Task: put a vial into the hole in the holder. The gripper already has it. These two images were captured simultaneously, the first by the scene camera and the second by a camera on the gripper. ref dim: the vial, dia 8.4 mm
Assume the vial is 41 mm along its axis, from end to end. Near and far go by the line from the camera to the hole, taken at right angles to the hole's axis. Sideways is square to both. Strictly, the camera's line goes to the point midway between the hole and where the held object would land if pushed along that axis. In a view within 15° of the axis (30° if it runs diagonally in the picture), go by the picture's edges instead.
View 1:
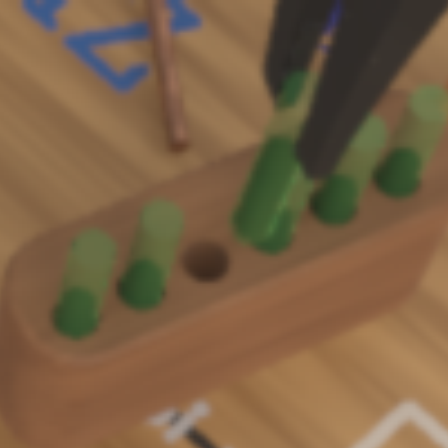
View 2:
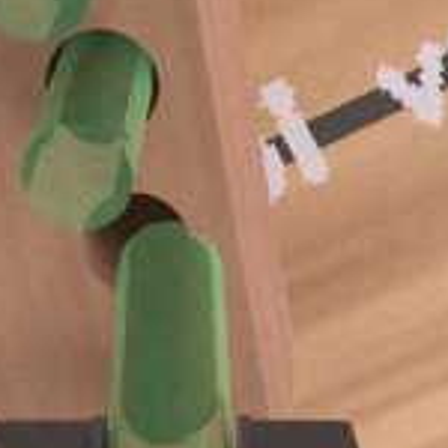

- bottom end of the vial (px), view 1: (249, 227)
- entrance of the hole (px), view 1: (205, 261)
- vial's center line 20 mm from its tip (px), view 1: (276, 164)
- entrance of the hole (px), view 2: (135, 243)
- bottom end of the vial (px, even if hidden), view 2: (170, 264)
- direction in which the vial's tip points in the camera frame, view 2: [-0.05, -0.51, 0.86]
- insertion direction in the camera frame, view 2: [0.00, -0.51, 0.86]
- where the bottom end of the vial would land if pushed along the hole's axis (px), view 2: (179, 199)
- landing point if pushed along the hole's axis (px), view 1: (232, 272)

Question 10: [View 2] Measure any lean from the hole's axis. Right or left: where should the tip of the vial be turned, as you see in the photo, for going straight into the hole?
right

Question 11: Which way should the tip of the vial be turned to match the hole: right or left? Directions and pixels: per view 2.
Right

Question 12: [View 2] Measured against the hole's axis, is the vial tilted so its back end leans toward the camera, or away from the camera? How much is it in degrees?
toward, 1 degree

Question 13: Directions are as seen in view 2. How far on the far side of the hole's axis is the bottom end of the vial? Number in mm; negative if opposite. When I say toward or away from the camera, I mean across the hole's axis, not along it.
-4.9

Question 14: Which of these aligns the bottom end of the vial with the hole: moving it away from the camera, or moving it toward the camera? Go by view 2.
away

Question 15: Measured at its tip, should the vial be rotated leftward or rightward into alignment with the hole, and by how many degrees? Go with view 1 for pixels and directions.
Rightward, 2°

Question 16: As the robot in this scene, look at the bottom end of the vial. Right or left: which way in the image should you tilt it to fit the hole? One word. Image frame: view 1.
right
